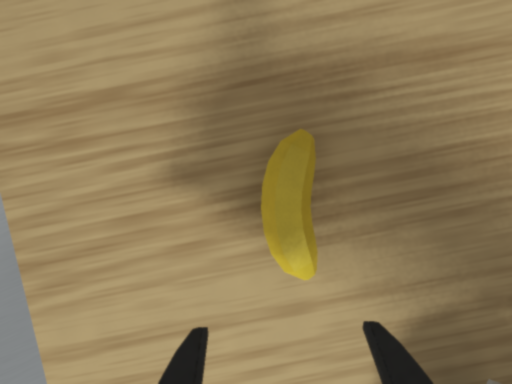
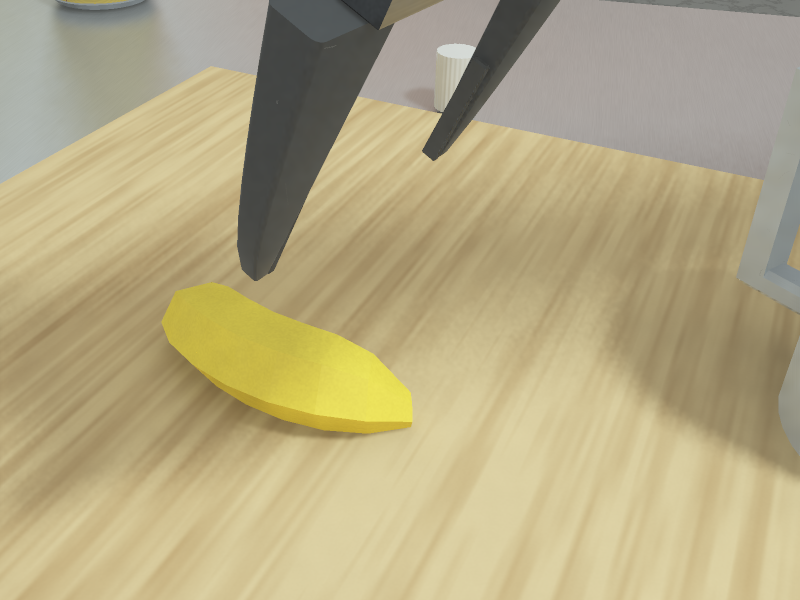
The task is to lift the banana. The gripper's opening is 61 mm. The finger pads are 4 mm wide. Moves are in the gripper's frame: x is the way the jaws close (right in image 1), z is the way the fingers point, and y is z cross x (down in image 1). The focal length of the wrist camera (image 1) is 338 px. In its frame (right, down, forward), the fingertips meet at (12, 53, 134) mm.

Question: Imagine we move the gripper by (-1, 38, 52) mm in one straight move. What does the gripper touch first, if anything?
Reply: Nothing

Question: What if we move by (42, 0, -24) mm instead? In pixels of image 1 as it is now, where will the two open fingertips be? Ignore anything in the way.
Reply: (325, 383) and (507, 377)

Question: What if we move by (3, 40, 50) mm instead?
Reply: (229, 304) and (334, 300)

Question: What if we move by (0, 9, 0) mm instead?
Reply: (210, 344) and (360, 339)

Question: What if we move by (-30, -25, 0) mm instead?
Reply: (118, 285) and (287, 279)
